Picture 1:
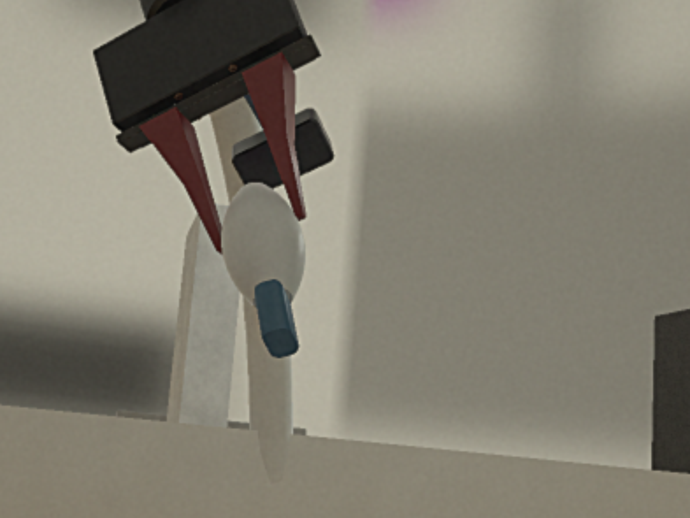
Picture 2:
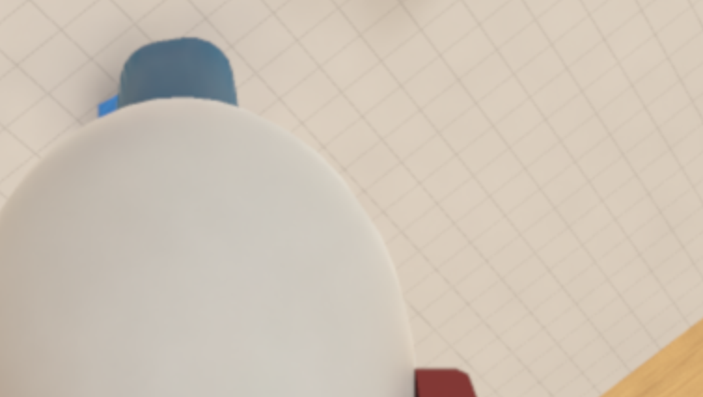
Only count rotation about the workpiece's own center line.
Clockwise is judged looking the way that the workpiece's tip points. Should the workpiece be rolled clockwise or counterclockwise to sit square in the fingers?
clockwise
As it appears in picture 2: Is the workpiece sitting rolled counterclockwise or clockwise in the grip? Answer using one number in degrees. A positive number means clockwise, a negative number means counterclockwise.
-8
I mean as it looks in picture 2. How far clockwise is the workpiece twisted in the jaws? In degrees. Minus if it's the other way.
-8
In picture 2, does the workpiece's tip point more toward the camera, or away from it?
away
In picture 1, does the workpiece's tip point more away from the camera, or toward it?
toward
